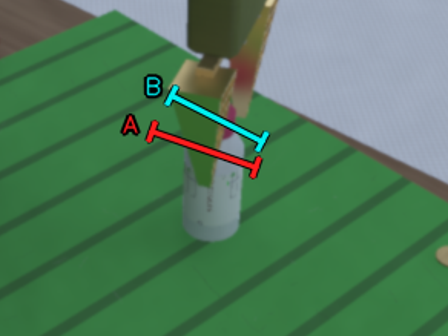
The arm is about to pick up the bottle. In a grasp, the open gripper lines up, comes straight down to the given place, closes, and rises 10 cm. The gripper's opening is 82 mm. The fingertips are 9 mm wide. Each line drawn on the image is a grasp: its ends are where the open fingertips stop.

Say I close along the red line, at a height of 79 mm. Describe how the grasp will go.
It slips out as the fingers close.
